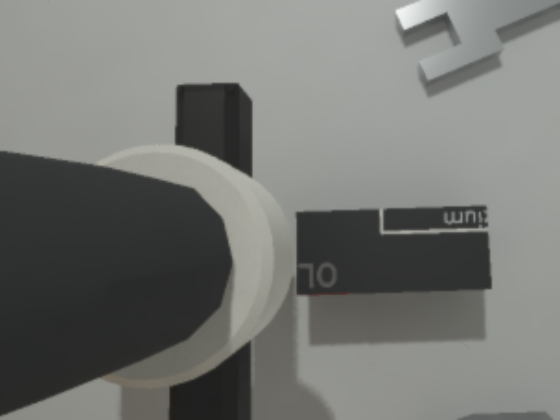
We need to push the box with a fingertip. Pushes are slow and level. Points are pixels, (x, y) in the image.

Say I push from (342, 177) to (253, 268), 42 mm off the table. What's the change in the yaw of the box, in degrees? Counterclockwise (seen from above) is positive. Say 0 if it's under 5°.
18
